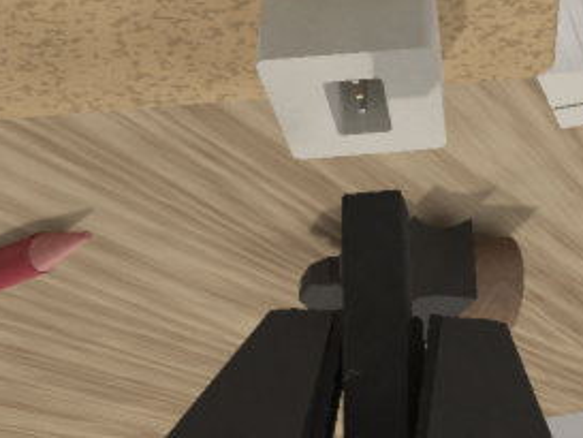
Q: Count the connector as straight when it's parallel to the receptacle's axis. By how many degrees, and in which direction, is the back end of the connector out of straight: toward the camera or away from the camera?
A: 10°, away from the camera
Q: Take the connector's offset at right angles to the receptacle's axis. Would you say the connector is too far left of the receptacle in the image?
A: No
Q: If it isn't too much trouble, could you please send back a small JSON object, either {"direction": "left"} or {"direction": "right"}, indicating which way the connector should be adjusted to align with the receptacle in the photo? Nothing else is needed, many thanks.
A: {"direction": "left"}
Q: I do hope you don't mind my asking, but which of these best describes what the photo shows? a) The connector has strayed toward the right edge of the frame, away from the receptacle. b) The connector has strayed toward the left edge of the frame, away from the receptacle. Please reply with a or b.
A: a
